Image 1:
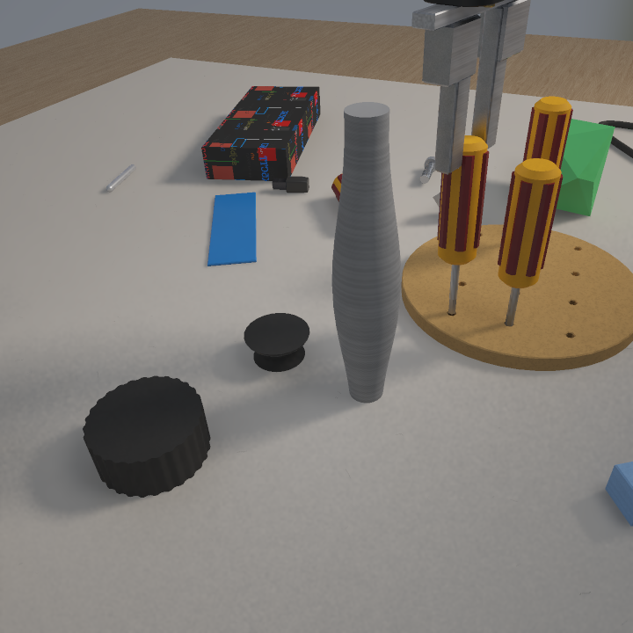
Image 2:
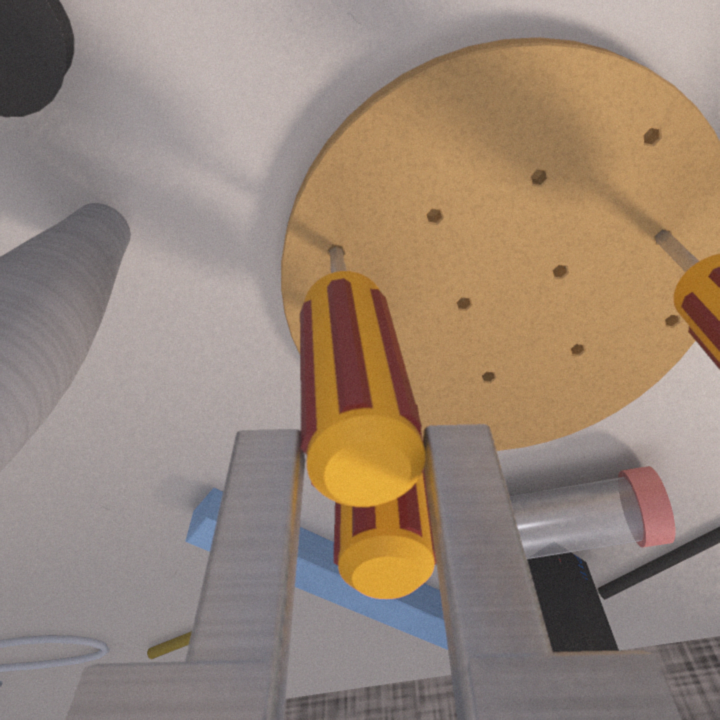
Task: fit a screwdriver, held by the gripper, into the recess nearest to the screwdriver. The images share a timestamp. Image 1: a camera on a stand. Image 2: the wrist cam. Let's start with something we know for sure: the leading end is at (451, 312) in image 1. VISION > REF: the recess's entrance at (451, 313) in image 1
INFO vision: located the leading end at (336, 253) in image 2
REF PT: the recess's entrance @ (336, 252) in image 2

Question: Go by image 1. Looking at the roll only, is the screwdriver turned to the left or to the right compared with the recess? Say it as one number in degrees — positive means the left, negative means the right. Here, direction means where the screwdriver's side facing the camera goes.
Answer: 20.1
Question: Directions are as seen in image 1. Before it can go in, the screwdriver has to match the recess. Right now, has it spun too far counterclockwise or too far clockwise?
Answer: clockwise
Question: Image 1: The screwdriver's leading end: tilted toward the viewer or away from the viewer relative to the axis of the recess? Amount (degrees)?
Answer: 5.5° toward
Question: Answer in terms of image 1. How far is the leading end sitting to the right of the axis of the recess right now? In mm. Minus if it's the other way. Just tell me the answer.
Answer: 0.0
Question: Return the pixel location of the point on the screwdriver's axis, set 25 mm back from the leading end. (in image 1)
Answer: (455, 275)
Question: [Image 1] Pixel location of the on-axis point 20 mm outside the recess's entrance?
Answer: (454, 285)
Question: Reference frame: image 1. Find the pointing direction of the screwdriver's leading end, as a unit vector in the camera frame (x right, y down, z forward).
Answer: [0.04, 0.85, 0.53]
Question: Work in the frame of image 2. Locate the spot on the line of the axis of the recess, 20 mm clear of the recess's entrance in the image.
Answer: (335, 282)
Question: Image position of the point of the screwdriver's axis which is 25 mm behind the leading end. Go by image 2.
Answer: (340, 286)
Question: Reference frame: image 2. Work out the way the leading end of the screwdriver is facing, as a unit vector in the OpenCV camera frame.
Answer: [-0.09, -0.52, 0.85]
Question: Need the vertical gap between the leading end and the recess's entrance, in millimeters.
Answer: 0.3
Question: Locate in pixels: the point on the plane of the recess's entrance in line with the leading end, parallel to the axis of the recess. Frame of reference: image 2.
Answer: (336, 252)
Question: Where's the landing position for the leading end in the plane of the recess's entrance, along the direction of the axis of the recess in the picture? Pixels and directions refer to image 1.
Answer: (451, 313)
